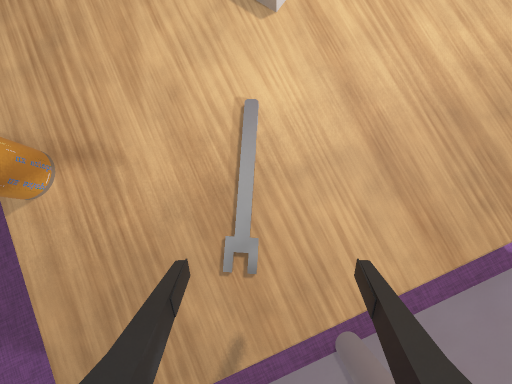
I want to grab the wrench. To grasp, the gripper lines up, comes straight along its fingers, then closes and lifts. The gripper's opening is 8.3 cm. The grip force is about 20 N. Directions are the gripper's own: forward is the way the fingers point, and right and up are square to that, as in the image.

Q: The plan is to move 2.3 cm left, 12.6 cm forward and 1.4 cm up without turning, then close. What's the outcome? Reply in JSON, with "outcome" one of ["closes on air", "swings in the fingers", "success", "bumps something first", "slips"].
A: {"outcome": "closes on air"}
